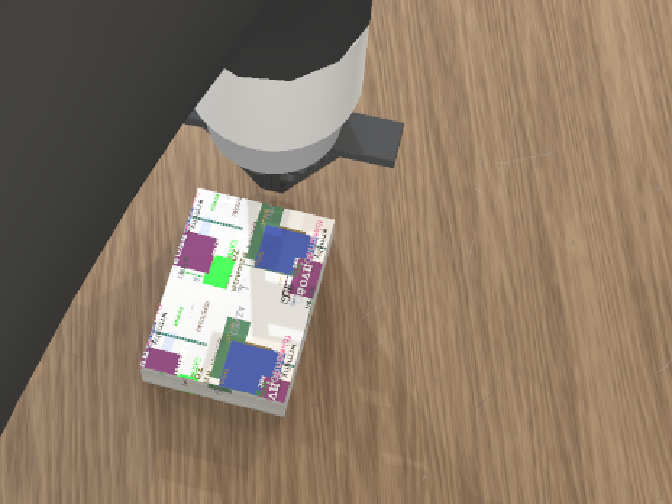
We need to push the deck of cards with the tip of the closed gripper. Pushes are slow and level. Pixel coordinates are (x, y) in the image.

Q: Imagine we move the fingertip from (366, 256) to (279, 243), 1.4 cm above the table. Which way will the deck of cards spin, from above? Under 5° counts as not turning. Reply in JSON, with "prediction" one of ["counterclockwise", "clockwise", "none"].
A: {"prediction": "counterclockwise"}
